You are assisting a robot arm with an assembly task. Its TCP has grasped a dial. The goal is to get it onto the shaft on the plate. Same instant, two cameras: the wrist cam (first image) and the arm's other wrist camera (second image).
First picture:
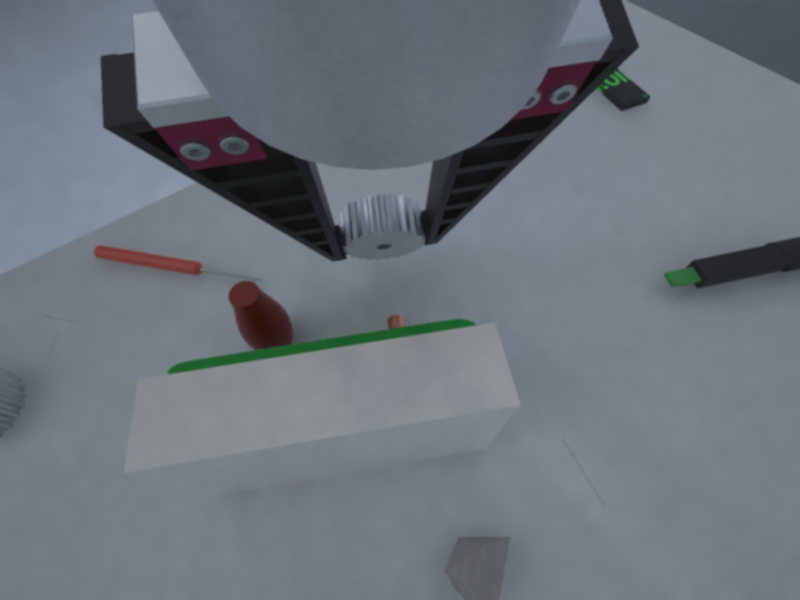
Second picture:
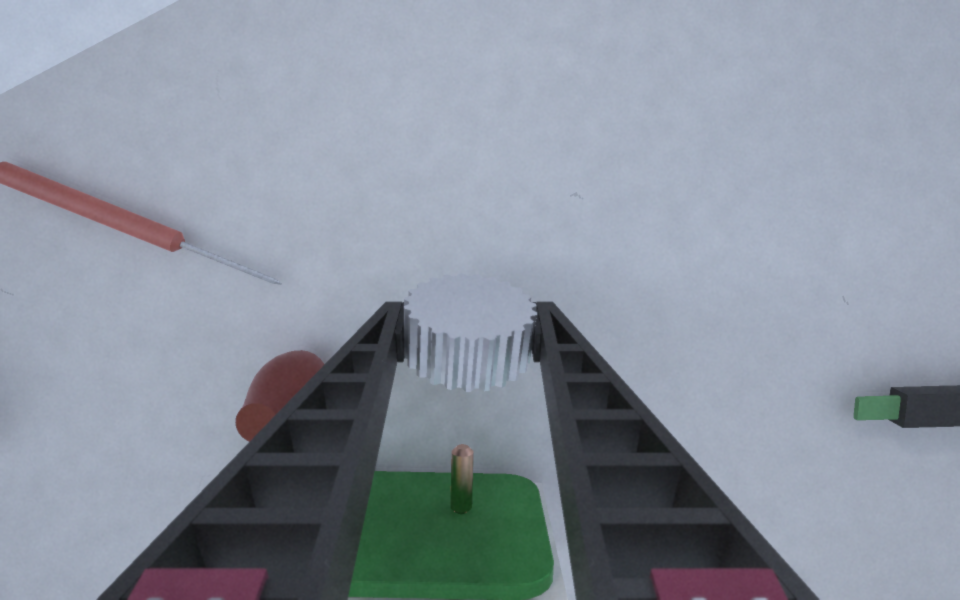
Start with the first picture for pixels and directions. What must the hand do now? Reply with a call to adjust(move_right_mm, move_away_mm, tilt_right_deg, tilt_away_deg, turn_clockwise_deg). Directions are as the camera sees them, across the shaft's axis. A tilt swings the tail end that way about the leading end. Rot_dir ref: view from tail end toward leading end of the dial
adjust(-0.9, 5.3, -3, 18, 0)
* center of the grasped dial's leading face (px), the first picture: (384, 246)
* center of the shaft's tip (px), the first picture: (394, 316)
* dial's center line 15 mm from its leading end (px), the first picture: (380, 212)
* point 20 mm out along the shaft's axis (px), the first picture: (386, 273)
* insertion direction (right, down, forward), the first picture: [0.16, 0.86, -0.49]
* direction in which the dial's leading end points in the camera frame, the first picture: [0.12, 0.97, -0.20]
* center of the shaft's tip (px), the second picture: (462, 446)
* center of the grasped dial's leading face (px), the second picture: (467, 352)
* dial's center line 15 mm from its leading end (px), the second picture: (470, 303)
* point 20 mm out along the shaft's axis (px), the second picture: (464, 380)
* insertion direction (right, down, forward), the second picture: [-0.03, 0.98, 0.19]
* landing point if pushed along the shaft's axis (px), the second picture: (464, 455)
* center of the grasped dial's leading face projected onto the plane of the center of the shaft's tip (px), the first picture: (395, 309)
